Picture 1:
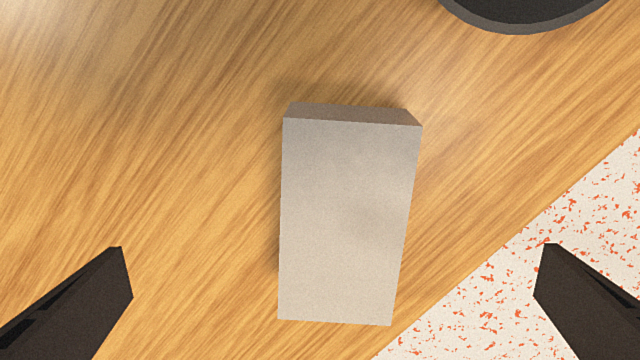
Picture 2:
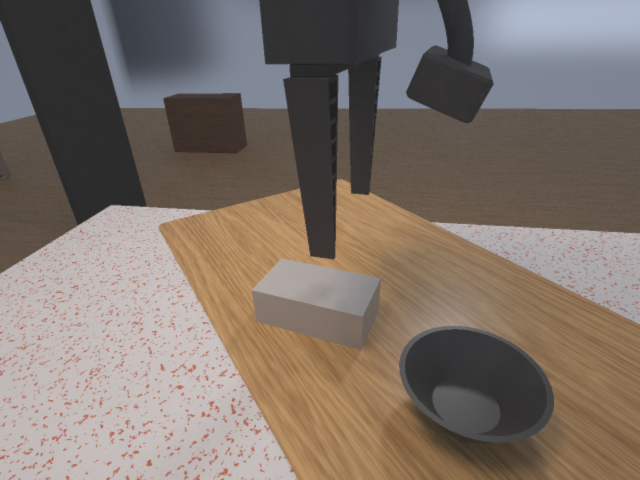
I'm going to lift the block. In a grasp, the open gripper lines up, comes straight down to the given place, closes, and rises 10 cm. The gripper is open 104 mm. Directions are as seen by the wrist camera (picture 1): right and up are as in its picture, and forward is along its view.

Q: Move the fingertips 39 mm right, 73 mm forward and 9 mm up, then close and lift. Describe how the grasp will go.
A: A finger hits the block on the way in.

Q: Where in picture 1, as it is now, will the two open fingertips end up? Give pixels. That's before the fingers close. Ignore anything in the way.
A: (296, 213) and (533, 211)

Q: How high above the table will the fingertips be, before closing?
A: 20 mm

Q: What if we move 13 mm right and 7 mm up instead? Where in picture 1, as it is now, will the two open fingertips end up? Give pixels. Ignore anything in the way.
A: (178, 247) and (590, 243)

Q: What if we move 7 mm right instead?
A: (156, 272) and (567, 270)
